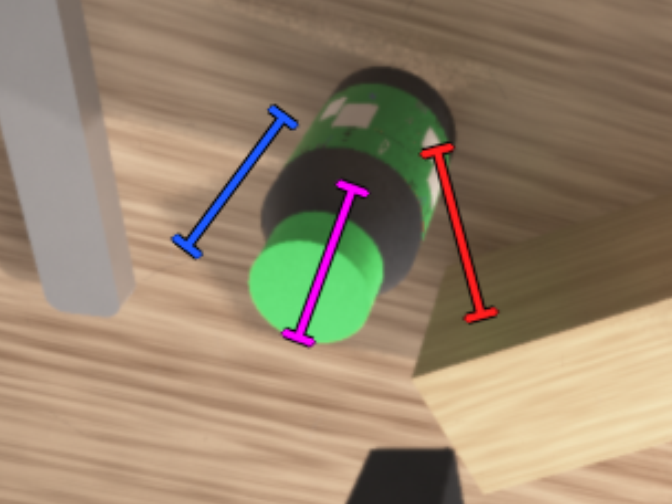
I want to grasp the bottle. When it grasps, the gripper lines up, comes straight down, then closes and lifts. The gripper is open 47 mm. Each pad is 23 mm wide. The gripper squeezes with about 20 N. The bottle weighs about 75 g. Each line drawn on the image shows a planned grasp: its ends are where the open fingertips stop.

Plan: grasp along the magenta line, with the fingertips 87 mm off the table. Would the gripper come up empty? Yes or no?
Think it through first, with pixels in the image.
Open fingertips: (298, 337) and (352, 188)
Way in: clear.
The fingers overlap it by 12 mm from their tips.
Width at the pads: 27 mm
Once gripped, the pads press on it head-on.
Weight: about 75 g
Center of mass: (360, 191), 0 mm horizontally from the middle of where it's gripped
The pads can hold that.
Answer: No
